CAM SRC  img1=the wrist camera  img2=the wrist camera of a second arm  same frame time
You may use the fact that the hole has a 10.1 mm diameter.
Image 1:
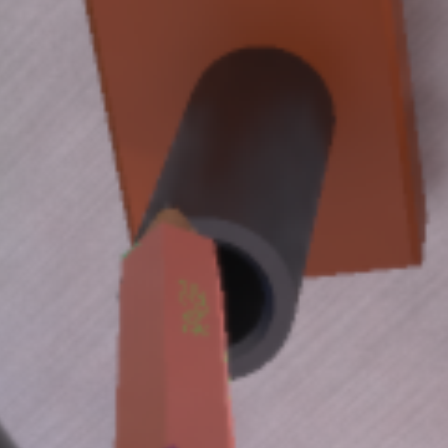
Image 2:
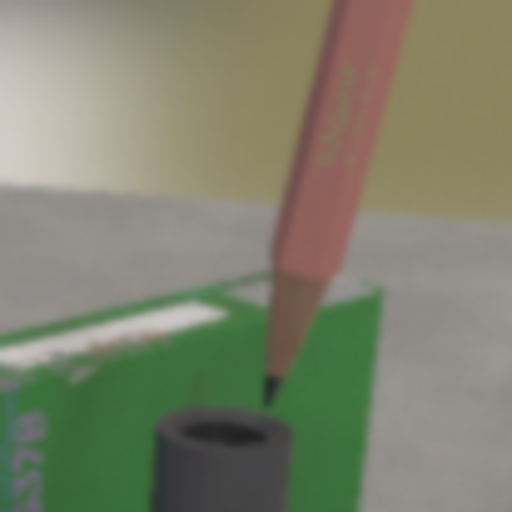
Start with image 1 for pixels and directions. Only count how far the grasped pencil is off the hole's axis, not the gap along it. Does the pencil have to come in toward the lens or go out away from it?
out
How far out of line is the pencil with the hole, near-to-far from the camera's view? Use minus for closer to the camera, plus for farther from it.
-7.4 mm
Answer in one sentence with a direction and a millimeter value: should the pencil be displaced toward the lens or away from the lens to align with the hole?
It should be displaced 7.4 mm away from the lens.
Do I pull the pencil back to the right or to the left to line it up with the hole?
right
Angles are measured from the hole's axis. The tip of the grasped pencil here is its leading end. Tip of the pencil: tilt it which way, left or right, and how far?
6.6° to the right
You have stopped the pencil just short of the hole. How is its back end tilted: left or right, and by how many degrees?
Right, 6.6°
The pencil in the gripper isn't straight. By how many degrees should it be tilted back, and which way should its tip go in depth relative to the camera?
7.0°, tip toward the camera
